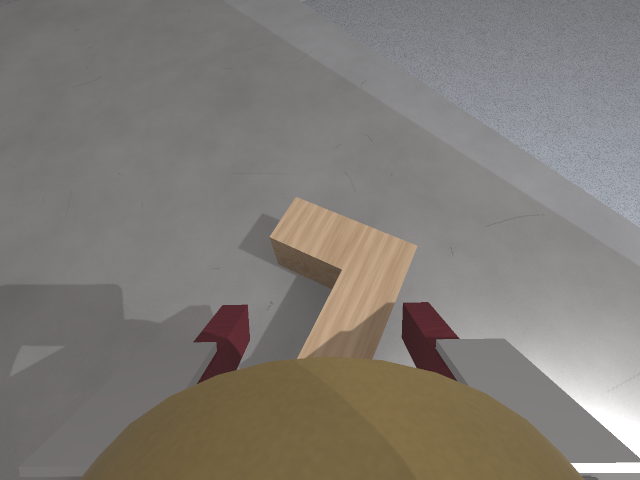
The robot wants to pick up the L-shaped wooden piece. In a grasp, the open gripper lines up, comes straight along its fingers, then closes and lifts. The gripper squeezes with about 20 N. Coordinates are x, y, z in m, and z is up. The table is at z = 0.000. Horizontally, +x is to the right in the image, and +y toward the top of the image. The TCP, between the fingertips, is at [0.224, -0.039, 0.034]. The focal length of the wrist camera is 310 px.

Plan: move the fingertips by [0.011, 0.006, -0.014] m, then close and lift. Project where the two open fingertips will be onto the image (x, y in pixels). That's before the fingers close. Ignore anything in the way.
[279, 315] and [415, 313]

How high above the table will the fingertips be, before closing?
0.020 m

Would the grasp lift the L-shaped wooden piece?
Yes
